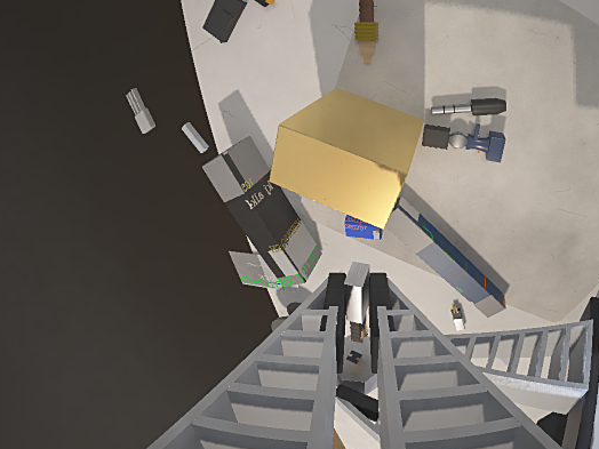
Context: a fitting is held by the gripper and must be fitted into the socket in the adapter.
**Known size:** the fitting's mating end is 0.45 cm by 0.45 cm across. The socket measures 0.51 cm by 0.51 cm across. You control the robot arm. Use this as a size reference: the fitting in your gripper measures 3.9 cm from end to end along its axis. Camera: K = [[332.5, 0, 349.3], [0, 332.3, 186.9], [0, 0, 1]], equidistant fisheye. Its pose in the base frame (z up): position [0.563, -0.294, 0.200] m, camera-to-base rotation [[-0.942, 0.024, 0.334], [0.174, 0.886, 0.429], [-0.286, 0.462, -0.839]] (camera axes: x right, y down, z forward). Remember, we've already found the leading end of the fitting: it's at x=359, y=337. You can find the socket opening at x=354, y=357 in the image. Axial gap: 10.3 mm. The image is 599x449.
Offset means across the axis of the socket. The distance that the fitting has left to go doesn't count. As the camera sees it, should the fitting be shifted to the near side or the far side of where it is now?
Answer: the near side

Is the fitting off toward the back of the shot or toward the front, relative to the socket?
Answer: Toward the back

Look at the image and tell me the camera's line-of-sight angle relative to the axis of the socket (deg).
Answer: 26.9°

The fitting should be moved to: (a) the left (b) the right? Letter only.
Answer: a

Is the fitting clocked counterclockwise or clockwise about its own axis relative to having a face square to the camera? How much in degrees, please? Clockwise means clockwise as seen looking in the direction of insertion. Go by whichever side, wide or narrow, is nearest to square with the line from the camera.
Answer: Can't tell exactly from this view: somewhere between 34.0° clockwise and 5.0° clockwise. A closer look or another angle would help.

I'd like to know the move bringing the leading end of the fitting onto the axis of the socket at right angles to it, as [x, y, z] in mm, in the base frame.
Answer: [1.0, 0.2, 3.9]

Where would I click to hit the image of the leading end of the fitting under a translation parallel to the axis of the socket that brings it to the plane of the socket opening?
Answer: x=359, y=349

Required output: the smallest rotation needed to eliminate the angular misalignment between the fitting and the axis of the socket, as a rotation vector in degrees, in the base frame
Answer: [0, 0, 0]

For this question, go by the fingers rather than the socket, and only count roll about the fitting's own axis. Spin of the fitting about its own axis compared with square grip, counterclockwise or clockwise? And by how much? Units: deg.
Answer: Hard to tell from this view: somewhere between 27.0° clockwise and 2.0° counterclockwise. A closer look or another angle would help.

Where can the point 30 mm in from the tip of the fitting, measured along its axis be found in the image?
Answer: x=357, y=291

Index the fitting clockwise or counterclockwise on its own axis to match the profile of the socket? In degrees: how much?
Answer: Unclear from this view: probably between 22.0° clockwise and 7.0° counterclockwise. I'd look again from closer, or from another side.

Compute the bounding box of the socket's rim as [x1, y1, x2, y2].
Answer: [346, 349, 362, 364]

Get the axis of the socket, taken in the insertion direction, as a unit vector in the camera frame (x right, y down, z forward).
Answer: [0.03, 0.83, 0.56]

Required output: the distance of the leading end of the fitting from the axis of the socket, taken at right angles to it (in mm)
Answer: 4.0 mm
